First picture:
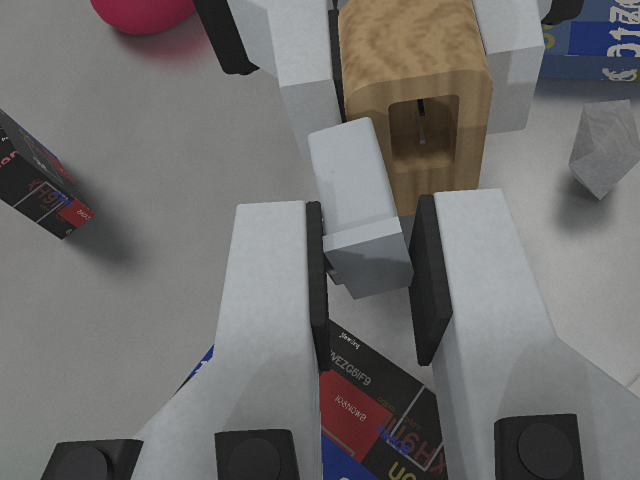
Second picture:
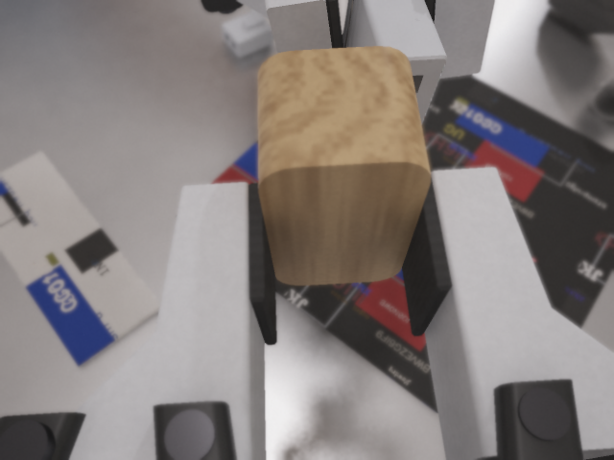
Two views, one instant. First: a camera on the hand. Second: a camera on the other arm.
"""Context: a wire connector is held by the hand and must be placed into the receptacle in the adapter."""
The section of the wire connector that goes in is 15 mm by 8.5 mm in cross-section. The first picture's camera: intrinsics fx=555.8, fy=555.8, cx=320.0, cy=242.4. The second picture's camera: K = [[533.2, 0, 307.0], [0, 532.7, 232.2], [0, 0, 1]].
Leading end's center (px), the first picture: (349, 156)
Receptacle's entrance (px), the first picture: (423, 137)
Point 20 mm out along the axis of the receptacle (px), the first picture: (445, 267)
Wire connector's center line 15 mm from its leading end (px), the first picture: (371, 251)
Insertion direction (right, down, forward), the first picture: [-0.04, -0.88, 0.48]
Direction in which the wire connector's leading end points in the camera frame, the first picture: [-0.15, -0.87, 0.46]
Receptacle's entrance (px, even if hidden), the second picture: (327, 115)
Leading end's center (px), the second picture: (403, 101)
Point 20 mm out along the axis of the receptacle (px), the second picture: (318, 10)
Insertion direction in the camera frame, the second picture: [0.05, 0.89, -0.46]
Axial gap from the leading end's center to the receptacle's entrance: 2 mm
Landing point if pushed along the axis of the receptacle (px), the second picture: (404, 110)
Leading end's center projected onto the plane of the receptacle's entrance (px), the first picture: (349, 146)

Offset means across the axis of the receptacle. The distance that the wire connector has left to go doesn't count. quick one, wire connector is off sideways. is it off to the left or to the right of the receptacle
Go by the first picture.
to the left

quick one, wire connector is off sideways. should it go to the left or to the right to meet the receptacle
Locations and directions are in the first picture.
to the right

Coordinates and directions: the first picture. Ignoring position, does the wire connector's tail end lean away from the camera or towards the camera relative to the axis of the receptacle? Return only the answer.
Away

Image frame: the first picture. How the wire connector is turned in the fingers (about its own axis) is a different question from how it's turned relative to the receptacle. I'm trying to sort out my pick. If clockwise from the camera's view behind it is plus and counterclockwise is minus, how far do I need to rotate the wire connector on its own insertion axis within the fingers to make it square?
12°

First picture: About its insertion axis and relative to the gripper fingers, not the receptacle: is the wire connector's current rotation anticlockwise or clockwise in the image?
anticlockwise

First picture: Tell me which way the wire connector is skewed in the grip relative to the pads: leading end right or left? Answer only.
Left

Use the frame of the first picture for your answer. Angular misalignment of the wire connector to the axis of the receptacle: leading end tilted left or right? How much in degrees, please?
Left, 6°

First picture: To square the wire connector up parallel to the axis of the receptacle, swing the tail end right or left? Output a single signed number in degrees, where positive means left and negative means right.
6

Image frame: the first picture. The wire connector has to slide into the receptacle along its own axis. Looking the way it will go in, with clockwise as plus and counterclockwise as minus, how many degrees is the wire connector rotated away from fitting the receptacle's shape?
-6°

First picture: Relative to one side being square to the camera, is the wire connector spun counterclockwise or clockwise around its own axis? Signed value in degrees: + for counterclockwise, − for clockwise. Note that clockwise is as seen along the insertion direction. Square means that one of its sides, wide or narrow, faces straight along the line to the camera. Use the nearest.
5
